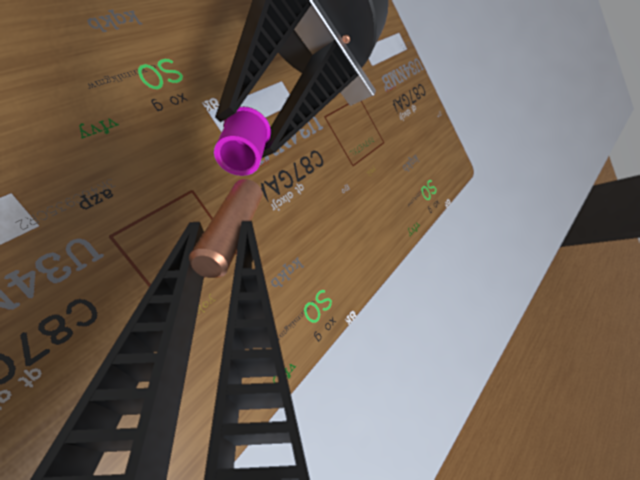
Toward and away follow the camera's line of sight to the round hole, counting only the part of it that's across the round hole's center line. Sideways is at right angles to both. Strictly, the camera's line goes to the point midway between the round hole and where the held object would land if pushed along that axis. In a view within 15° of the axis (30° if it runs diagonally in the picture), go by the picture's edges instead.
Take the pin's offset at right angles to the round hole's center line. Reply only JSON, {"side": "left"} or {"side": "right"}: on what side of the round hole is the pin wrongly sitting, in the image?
{"side": "right"}

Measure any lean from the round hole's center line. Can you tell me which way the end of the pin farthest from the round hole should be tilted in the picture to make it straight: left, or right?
Right

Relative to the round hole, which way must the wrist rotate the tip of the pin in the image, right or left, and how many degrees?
Left, 8 degrees

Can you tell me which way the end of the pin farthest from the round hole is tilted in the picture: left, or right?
Left

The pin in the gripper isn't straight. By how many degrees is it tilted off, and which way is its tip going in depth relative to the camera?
5°, tip away from the camera

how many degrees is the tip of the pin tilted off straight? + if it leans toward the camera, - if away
-5°

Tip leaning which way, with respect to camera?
Away from the camera.
